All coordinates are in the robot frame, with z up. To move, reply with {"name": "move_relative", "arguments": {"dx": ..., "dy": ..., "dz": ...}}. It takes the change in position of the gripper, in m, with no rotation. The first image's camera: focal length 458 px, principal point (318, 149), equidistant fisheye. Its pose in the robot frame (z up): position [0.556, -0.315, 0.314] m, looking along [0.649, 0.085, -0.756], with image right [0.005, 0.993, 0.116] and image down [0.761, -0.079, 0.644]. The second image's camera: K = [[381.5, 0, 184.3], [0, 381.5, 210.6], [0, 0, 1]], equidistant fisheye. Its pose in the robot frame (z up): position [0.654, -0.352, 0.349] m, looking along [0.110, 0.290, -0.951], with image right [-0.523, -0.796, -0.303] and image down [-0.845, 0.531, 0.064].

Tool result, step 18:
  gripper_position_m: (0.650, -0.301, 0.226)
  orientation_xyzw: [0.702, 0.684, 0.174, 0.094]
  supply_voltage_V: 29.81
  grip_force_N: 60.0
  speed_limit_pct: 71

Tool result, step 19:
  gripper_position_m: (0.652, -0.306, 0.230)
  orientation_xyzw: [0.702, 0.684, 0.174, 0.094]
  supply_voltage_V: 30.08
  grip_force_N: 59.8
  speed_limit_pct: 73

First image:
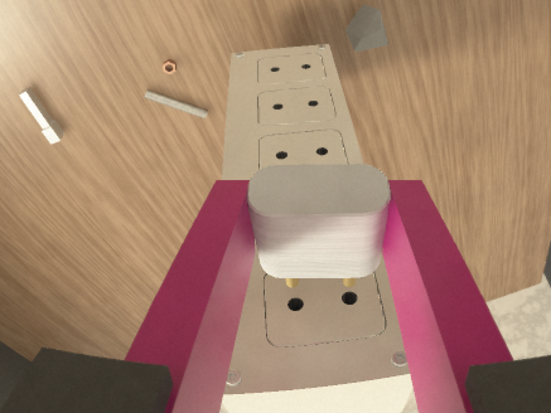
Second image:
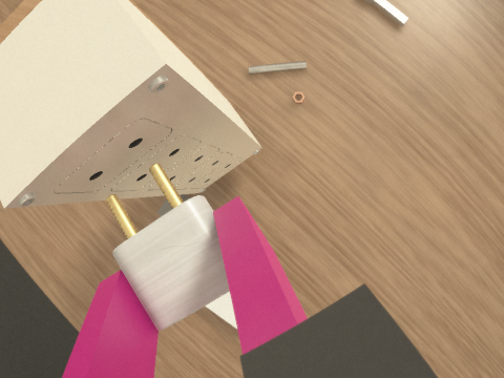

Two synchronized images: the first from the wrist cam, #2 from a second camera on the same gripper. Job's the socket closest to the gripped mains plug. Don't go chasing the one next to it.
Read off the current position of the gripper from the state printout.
(0.652, -0.306, 0.230)
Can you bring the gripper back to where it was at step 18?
{"name": "move_relative", "arguments": {"dx": -0.002, "dy": 0.005, "dz": -0.004}}
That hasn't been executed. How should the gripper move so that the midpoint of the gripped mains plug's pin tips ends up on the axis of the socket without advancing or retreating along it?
{"name": "move_relative", "arguments": {"dx": 0.000, "dy": 0.000, "dz": 0.002}}
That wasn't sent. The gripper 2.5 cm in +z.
{"name": "move_relative", "arguments": {"dx": 0.000, "dy": 0.000, "dz": 0.025}}
